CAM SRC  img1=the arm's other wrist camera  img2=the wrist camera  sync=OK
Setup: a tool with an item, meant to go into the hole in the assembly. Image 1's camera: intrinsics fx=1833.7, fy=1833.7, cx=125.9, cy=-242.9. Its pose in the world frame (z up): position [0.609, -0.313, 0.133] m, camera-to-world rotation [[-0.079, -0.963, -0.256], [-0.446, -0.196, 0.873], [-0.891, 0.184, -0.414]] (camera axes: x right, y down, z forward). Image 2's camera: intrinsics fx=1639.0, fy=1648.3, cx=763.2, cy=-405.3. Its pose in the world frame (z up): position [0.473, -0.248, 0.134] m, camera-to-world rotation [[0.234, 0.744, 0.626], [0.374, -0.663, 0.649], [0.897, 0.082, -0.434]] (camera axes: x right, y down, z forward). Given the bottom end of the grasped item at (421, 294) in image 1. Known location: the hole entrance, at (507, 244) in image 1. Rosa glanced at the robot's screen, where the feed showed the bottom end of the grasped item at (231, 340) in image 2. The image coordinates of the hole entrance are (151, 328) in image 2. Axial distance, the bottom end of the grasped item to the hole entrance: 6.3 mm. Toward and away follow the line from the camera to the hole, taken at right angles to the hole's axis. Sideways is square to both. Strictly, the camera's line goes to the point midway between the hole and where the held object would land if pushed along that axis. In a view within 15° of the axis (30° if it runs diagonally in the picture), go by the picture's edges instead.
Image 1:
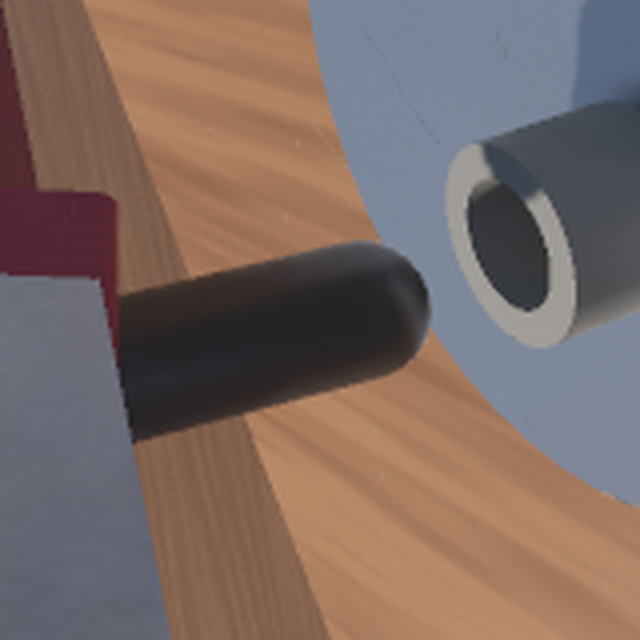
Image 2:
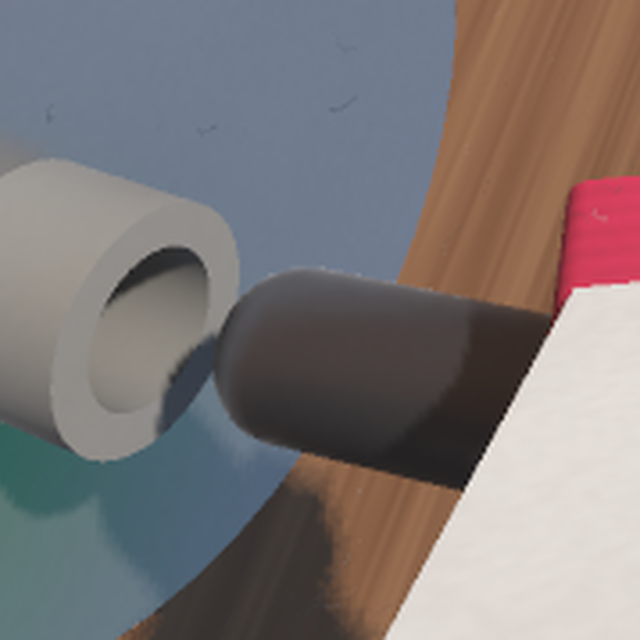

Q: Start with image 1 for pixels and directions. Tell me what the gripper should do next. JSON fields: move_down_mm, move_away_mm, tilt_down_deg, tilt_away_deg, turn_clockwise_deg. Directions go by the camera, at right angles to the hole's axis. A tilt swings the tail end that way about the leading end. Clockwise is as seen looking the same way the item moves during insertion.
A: {"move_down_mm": -1.0, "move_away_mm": -1.3, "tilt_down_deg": 5, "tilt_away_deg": -4, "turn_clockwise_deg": 0}
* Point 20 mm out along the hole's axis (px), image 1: (229, 345)
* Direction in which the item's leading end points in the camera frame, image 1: [0.94, -0.13, 0.32]
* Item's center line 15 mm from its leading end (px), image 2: (491, 397)
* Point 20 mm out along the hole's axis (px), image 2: (458, 444)
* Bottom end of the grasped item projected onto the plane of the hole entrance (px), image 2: (142, 307)
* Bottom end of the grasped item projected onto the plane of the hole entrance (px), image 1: (504, 264)
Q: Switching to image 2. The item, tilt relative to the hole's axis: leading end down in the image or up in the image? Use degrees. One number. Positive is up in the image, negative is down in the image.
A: -6
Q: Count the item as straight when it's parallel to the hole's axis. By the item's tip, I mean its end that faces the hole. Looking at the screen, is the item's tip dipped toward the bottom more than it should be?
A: Yes
